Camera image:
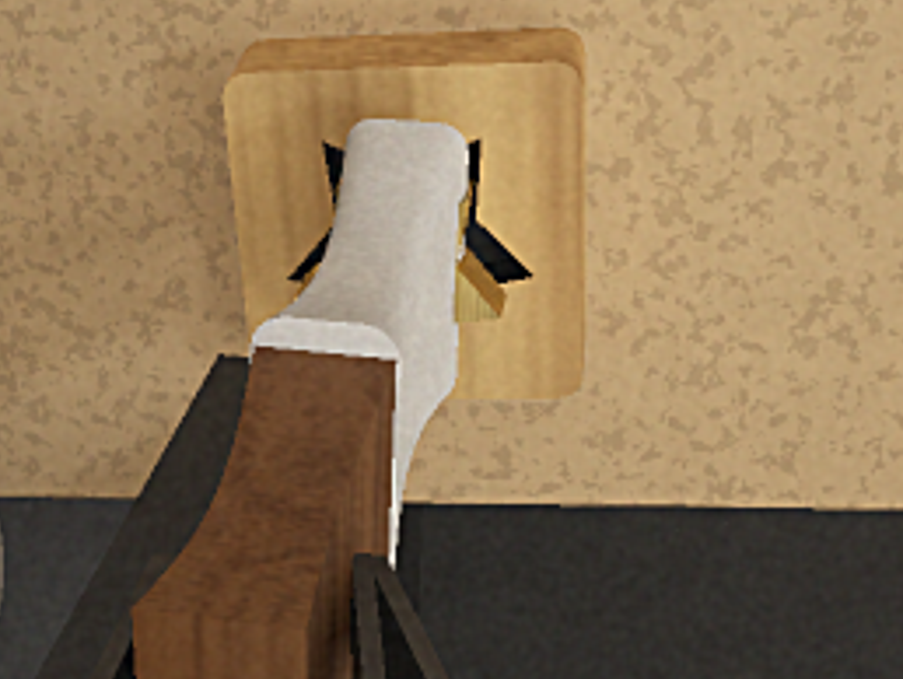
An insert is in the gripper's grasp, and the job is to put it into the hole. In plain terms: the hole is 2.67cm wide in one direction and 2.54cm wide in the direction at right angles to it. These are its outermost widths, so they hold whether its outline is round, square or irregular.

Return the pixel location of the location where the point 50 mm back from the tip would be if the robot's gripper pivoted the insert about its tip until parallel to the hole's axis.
(347, 488)
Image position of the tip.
(411, 239)
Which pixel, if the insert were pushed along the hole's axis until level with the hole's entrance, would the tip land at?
(412, 234)
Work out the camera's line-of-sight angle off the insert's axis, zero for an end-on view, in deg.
26.7 degrees
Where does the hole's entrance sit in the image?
(407, 241)
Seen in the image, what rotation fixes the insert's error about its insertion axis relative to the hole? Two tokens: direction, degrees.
anticlockwise 5.2
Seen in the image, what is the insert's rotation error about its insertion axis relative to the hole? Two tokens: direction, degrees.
clockwise 5.2
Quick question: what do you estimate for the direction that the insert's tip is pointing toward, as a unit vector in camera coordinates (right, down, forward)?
[0.23, -0.54, 0.81]
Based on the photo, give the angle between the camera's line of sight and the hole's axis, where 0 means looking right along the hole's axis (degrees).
25.0 degrees
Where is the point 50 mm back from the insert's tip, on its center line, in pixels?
(319, 496)
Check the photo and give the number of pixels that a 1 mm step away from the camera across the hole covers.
8.7
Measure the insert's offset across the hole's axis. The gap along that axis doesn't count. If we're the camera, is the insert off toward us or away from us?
toward us
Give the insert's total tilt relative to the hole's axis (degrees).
2.9 degrees
